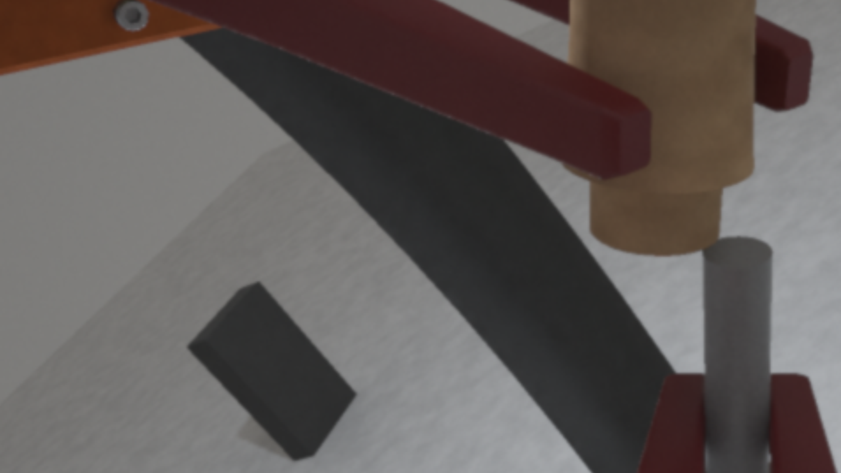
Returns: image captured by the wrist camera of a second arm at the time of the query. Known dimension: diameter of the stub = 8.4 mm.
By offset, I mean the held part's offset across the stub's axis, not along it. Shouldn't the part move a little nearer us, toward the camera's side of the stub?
Yes
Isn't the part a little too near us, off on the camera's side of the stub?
No
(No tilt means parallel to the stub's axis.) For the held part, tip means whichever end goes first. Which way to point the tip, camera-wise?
Away from the camera.
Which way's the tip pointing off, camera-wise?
Toward the camera.
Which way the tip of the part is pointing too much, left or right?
It points too much to the left.
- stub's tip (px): x=737, y=251
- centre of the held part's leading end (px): x=654, y=232
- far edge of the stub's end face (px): x=736, y=236
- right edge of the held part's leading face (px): x=719, y=235
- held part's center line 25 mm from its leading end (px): x=663, y=18
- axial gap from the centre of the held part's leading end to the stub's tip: 1.3 mm
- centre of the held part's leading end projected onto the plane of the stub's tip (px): x=655, y=241
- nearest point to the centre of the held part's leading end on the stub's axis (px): x=737, y=242
